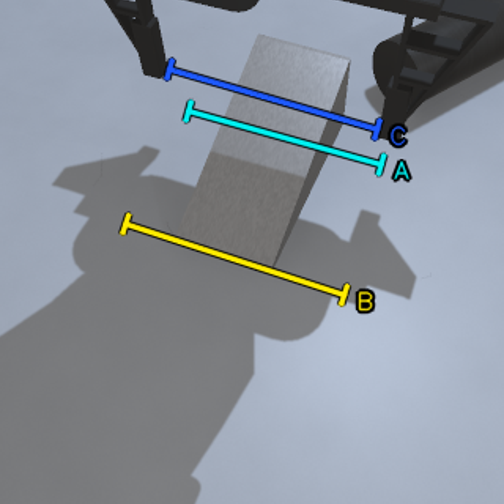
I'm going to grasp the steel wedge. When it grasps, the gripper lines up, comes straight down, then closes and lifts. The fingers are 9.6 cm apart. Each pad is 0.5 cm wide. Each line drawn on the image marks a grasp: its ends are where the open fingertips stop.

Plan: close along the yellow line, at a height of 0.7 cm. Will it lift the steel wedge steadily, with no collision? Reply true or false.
false
